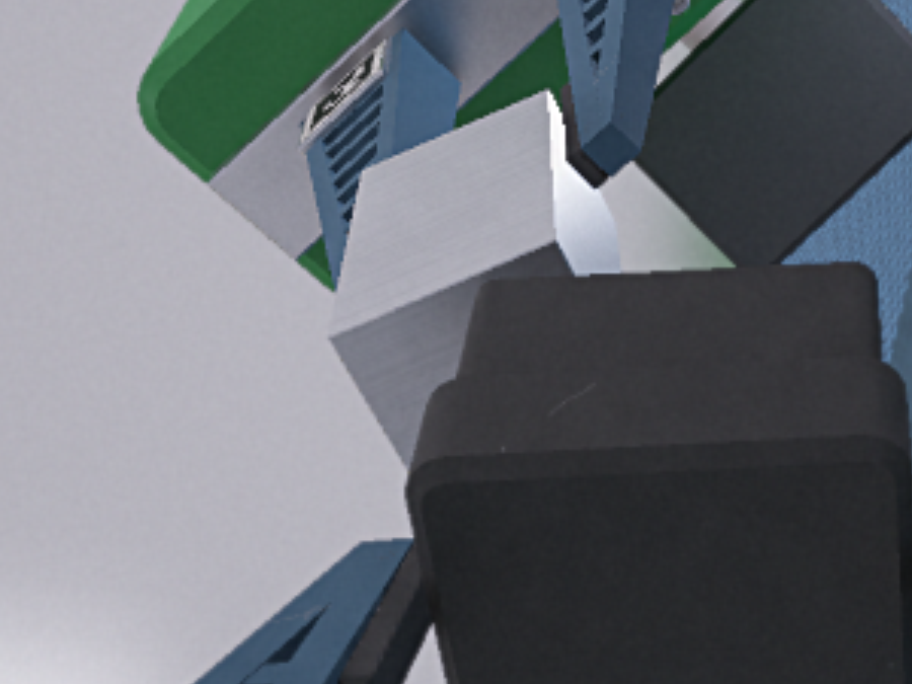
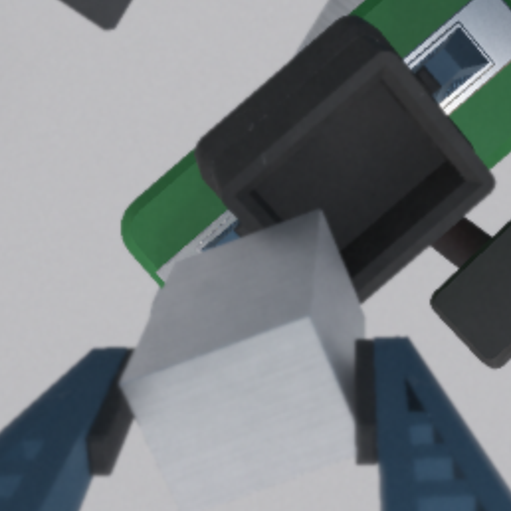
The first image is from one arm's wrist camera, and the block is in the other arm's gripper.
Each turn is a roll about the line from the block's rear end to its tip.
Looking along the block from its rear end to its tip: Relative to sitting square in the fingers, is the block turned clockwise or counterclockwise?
counterclockwise
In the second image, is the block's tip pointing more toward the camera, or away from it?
away
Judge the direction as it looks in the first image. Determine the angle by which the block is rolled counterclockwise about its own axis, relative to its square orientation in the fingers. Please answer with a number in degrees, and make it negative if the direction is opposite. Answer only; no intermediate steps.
-19
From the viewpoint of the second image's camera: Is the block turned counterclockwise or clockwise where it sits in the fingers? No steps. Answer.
counterclockwise
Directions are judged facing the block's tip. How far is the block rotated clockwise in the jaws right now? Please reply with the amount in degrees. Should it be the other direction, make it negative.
19
